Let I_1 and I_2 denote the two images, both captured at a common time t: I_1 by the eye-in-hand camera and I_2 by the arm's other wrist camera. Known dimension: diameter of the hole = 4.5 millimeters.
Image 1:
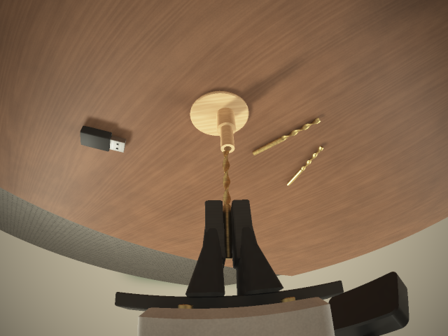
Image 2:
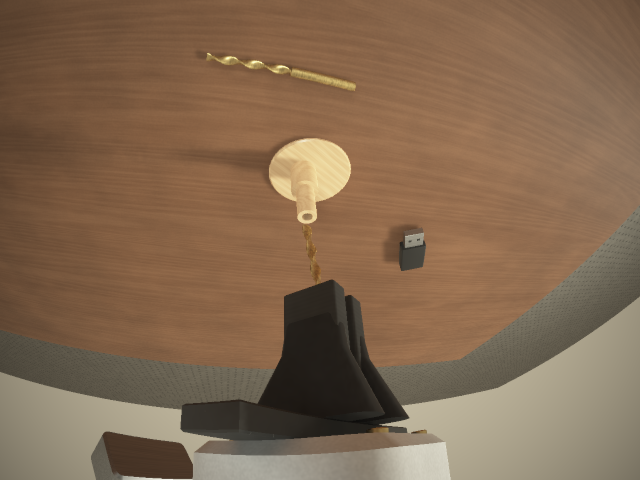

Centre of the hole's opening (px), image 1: (227, 148)
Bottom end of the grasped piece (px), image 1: (226, 151)
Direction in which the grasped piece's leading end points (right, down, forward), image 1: [-0.01, -0.84, 0.54]
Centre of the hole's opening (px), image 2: (307, 217)
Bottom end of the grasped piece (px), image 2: (306, 226)
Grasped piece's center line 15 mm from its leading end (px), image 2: (312, 255)
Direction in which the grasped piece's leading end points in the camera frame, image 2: [-0.18, -0.73, 0.66]
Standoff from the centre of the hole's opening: 3.4 mm
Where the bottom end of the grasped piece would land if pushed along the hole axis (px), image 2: (305, 220)
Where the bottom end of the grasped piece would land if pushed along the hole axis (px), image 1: (225, 147)
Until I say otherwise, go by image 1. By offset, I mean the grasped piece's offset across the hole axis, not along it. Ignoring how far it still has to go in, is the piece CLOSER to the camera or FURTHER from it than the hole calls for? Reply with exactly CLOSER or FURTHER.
CLOSER
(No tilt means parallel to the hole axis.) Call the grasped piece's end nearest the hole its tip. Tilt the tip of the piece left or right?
Left
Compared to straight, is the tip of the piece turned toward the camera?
Yes
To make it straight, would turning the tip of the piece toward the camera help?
No
